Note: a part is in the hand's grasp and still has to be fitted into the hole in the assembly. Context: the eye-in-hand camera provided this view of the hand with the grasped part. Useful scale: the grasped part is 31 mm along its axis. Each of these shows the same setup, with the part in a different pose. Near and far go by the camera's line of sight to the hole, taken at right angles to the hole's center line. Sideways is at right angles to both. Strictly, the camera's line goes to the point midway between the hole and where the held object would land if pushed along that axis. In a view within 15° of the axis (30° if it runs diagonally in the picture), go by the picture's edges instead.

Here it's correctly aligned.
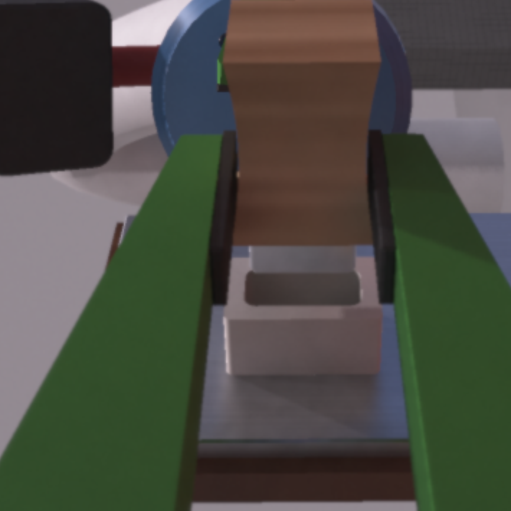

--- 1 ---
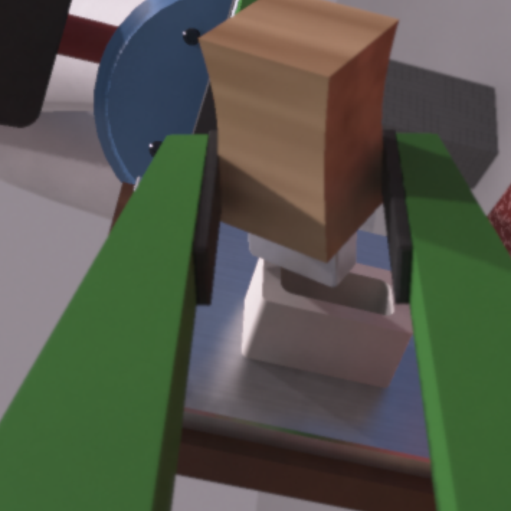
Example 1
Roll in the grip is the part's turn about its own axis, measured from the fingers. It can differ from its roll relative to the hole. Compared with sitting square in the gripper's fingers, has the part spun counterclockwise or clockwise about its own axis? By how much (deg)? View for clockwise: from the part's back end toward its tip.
clockwise, 32 degrees
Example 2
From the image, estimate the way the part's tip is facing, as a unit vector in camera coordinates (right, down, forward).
[0.00, 0.86, 0.50]

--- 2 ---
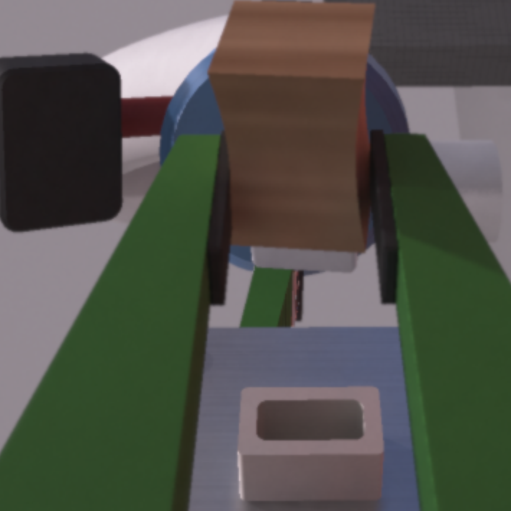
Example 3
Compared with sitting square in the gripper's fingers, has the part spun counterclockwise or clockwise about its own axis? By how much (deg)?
clockwise, 8 degrees
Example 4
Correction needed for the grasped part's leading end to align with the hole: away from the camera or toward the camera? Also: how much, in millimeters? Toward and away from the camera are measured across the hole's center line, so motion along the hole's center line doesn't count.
toward, 2.1 mm
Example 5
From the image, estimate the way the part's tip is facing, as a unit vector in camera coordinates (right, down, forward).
[0.04, 0.83, 0.56]

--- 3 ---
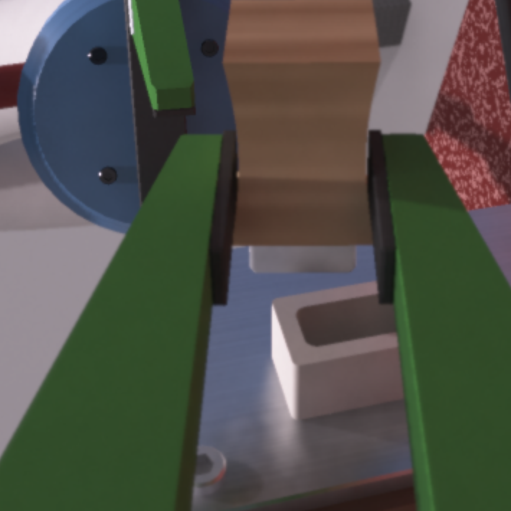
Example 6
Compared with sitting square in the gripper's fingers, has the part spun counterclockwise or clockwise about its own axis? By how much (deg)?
0 degrees
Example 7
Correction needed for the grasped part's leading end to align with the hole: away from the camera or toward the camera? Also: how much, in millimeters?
toward, 3.7 mm
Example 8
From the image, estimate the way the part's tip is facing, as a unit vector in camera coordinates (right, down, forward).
[0.00, 0.86, 0.50]

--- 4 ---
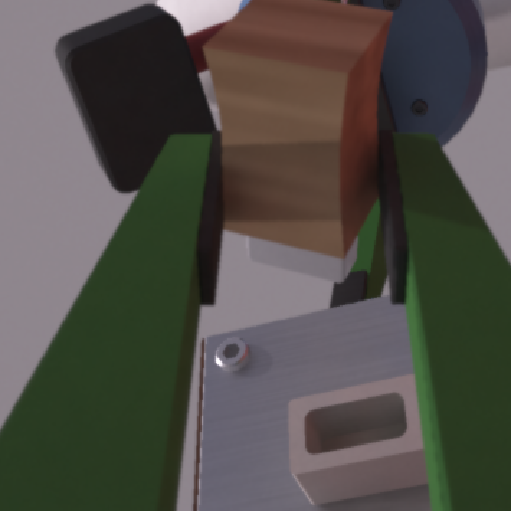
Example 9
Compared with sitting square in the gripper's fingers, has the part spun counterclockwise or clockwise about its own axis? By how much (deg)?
clockwise, 21 degrees
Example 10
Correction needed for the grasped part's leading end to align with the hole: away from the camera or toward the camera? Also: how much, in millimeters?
toward, 3.6 mm
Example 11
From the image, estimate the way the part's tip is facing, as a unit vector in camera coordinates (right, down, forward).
[0.00, 0.86, 0.50]

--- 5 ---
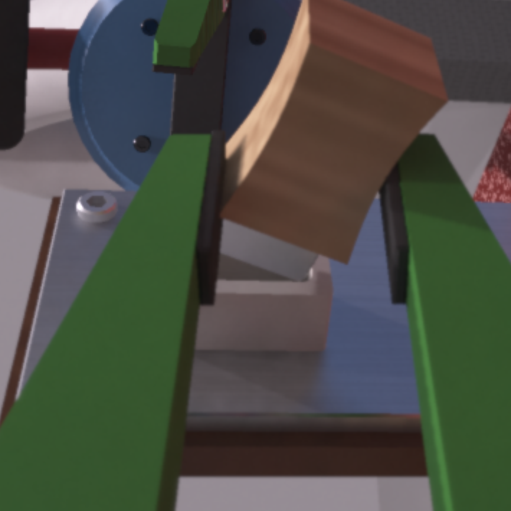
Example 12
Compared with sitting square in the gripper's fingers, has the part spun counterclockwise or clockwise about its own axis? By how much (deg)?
0 degrees
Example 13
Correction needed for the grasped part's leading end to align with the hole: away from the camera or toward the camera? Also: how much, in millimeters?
away, 1.8 mm
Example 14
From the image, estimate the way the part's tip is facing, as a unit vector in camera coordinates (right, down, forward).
[-0.43, 0.80, 0.43]

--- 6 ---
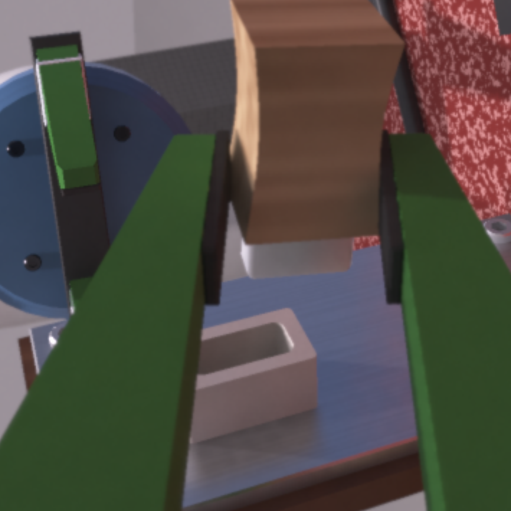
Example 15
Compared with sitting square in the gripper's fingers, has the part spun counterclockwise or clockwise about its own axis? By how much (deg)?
counterclockwise, 13 degrees
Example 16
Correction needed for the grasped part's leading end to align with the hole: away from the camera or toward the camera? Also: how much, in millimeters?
away, 10.2 mm
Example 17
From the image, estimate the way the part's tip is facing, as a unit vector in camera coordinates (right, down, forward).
[-0.07, 0.91, 0.41]

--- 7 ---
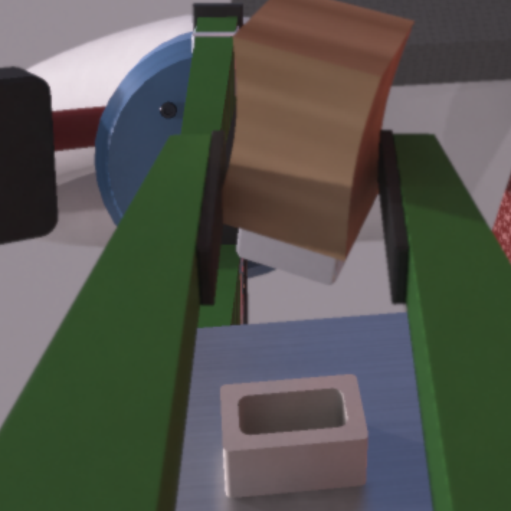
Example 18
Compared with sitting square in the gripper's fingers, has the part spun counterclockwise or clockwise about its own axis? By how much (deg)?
clockwise, 19 degrees
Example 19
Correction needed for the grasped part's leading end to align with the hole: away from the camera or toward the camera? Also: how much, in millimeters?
0.0 mm
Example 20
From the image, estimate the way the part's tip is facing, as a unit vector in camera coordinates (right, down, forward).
[-0.13, 0.86, 0.48]
